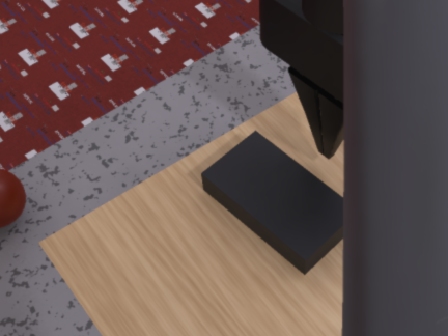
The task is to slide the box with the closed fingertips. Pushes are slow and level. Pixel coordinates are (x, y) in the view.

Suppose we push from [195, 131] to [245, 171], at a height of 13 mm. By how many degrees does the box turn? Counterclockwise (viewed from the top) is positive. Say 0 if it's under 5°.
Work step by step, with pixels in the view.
In the view, it goes mostly right.
The center of mass is at [279, 199].
The push's line passes through the center of mass.
Pushing right, through the center of mass, slides it with almost no turn.
Answer: 0
